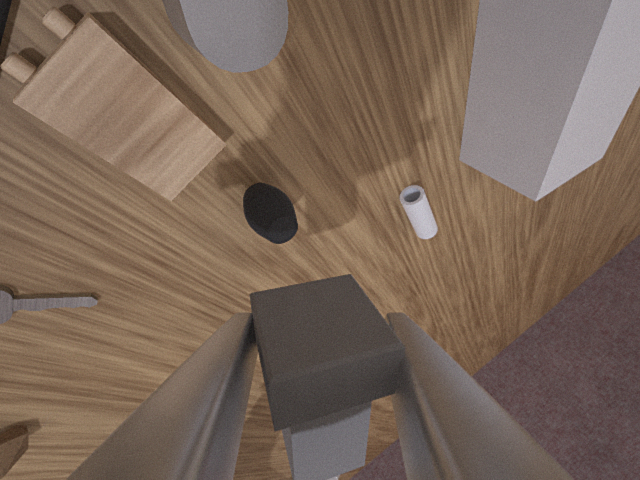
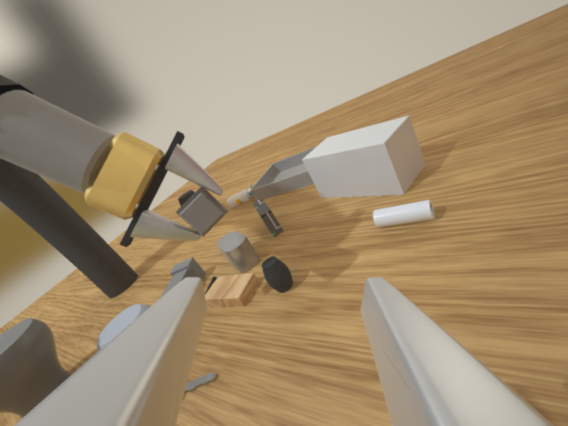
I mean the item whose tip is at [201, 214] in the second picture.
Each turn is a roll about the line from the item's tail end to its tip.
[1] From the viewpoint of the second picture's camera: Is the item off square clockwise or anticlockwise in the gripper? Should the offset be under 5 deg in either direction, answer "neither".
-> Clockwise

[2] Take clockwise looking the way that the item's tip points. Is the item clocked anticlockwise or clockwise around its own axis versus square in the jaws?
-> Anticlockwise

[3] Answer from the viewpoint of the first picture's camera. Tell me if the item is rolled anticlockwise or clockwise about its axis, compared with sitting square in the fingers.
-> Anticlockwise

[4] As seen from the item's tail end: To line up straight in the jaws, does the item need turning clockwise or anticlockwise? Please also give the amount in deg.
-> Clockwise, 18 deg
